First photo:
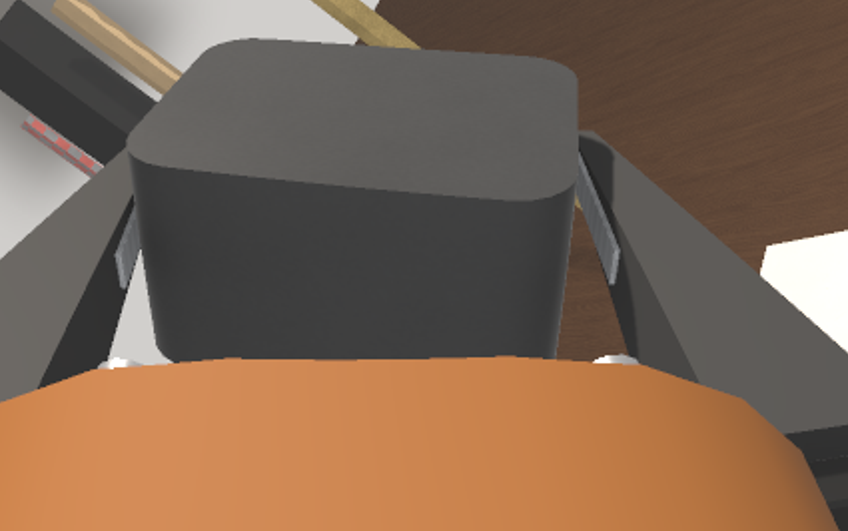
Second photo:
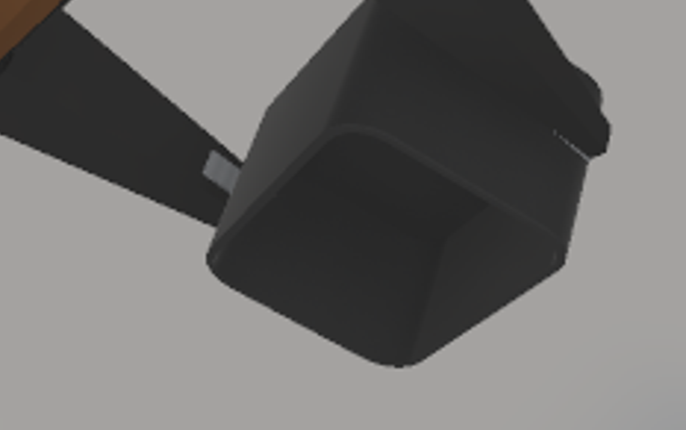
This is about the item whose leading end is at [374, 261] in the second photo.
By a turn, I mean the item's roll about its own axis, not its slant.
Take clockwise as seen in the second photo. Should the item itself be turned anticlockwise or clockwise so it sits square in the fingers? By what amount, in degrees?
clockwise, 11°

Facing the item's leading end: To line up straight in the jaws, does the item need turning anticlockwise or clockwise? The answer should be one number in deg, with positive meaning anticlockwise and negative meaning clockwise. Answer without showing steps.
-11

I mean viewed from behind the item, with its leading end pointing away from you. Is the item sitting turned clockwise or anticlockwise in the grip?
clockwise

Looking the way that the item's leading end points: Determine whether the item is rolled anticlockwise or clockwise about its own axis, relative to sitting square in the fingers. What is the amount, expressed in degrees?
clockwise, 11°
